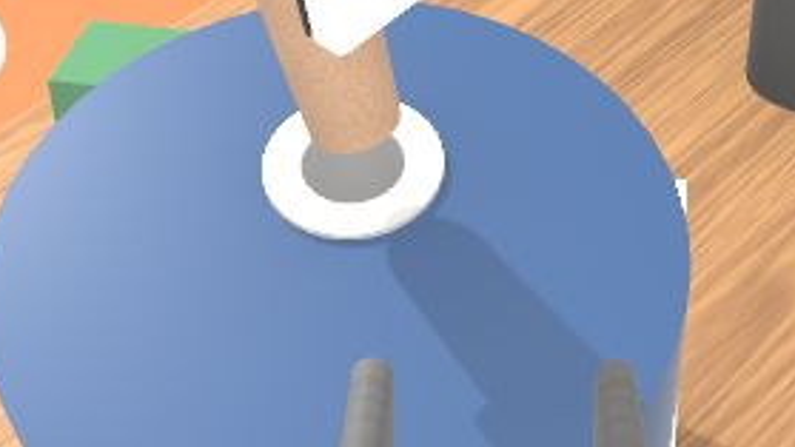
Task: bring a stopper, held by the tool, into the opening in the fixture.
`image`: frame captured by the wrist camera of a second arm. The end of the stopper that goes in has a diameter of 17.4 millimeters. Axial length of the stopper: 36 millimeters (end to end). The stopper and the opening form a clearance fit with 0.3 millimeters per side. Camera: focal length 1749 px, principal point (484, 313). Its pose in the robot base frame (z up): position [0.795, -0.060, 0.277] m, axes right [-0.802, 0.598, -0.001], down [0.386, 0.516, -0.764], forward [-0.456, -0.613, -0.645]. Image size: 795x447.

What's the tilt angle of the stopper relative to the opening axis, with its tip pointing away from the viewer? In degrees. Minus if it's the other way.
-9
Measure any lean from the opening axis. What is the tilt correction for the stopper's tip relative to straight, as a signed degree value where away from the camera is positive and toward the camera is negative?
+9°
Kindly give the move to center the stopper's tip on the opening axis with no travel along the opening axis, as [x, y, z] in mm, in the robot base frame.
[0.3, -2.1, 0.4]
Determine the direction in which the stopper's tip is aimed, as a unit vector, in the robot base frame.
[-0.21, 0.02, -0.98]
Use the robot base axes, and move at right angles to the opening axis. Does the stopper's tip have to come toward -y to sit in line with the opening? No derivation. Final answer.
yes
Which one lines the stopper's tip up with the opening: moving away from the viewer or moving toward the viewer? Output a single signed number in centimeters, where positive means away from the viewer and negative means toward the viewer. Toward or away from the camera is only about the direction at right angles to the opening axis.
0.2
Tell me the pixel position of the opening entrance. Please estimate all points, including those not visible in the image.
(352, 162)
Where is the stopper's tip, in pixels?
(354, 121)
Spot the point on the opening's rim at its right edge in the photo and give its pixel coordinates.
(404, 156)
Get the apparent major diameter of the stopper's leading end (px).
95 px
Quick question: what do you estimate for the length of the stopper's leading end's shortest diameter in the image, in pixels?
59 px
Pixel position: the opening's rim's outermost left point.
(300, 169)
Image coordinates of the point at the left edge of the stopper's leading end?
(308, 132)
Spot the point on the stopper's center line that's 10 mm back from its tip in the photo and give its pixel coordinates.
(340, 74)
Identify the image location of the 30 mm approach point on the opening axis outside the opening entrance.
(335, 40)
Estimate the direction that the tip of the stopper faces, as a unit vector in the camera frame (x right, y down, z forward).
[0.18, 0.68, 0.72]
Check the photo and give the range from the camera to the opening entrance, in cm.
30.2 cm
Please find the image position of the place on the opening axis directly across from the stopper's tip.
(346, 114)
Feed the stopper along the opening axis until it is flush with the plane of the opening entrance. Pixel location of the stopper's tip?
(361, 169)
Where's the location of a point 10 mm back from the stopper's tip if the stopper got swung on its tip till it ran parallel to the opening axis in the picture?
(349, 80)
